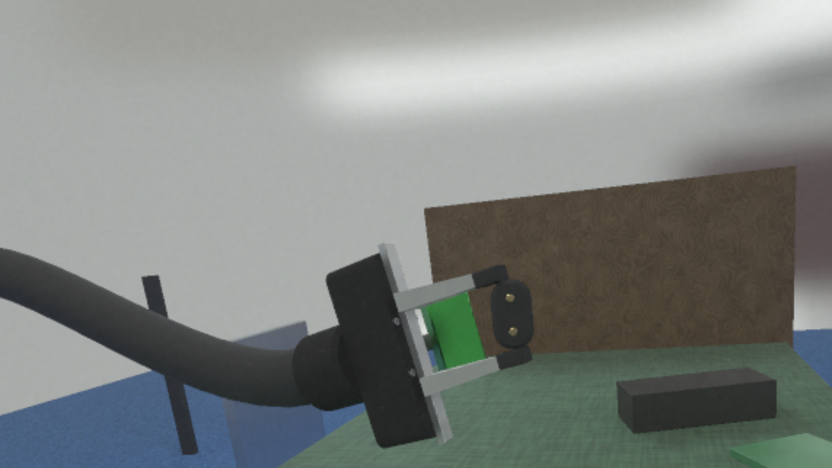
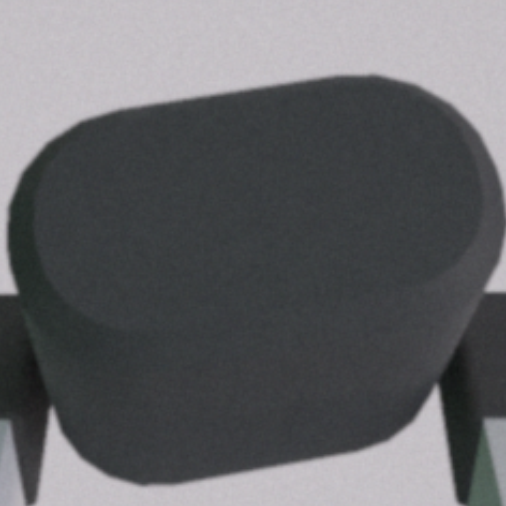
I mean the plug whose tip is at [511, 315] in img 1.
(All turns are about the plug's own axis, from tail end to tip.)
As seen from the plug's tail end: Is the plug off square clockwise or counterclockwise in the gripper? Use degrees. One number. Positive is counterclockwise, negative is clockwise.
11
